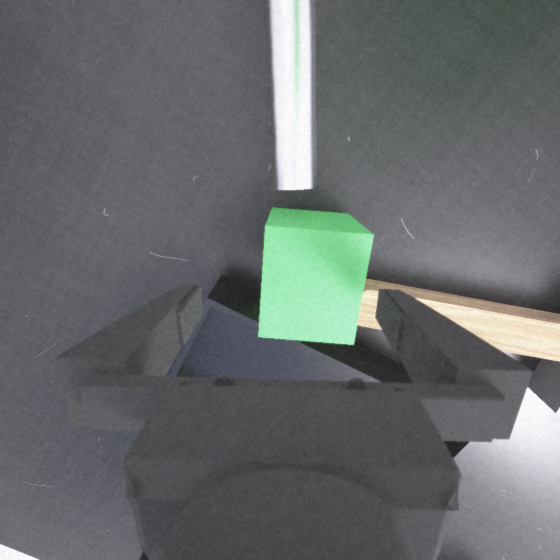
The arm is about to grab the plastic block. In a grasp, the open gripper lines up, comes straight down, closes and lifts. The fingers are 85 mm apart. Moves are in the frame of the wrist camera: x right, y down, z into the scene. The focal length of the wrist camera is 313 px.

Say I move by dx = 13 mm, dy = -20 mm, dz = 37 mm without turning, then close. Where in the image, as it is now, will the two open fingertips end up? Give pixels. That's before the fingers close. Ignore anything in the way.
(239, 262) and (379, 265)

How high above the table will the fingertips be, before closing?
38 mm

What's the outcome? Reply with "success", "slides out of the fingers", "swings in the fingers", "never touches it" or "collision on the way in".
success
